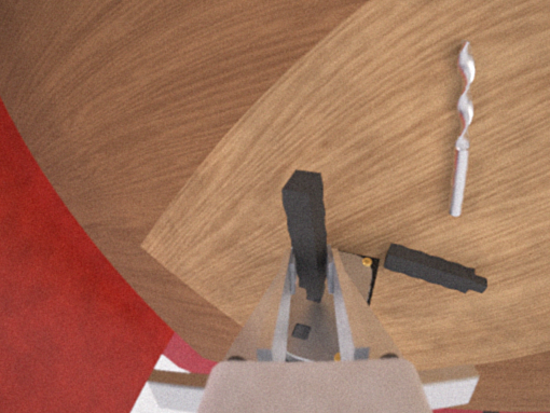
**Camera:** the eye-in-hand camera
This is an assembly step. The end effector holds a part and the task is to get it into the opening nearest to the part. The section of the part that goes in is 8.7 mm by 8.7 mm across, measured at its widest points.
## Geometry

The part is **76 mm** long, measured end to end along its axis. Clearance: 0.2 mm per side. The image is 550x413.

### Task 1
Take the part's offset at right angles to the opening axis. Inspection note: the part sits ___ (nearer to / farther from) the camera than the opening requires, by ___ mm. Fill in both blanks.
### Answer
Nearer to, 3.3 mm
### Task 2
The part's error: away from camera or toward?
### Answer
Toward the camera.
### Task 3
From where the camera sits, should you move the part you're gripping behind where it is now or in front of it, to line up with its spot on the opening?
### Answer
Behind
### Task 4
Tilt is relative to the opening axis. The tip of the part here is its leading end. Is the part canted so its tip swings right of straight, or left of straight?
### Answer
Right
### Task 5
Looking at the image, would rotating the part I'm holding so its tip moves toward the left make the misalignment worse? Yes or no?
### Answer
No
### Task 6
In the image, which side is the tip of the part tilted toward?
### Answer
Right
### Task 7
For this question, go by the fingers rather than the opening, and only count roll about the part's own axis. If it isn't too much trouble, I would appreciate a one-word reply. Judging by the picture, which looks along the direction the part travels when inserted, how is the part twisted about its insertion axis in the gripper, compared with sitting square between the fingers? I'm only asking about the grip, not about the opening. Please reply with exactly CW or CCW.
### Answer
CW
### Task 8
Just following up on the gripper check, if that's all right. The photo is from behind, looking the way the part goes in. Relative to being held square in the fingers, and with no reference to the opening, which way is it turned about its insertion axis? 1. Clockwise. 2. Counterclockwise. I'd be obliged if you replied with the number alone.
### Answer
1
